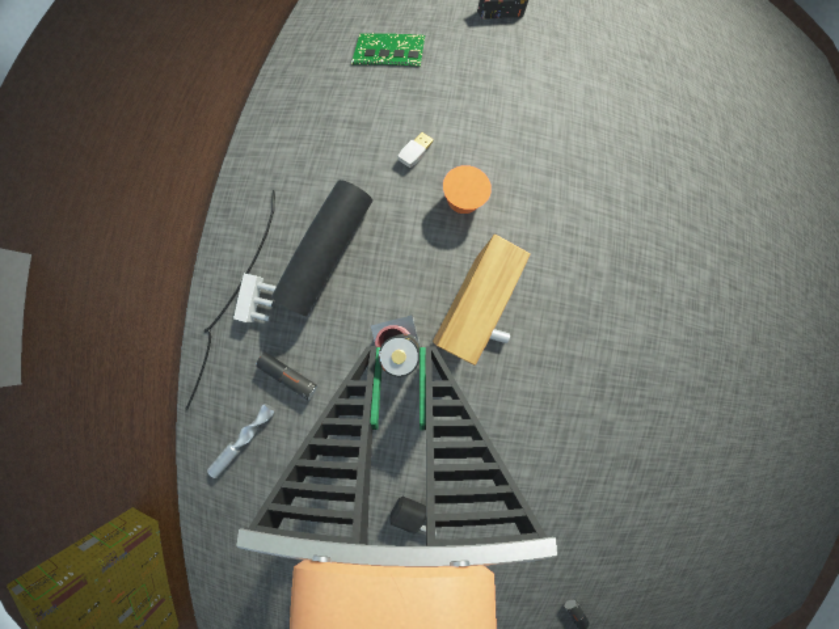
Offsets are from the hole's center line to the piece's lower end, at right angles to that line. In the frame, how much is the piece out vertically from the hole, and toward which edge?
2.0 mm, toward the bottom edge

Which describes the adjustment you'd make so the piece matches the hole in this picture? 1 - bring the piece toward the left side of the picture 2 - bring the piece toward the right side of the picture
1

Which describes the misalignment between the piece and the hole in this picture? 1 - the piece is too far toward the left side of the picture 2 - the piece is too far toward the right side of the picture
2
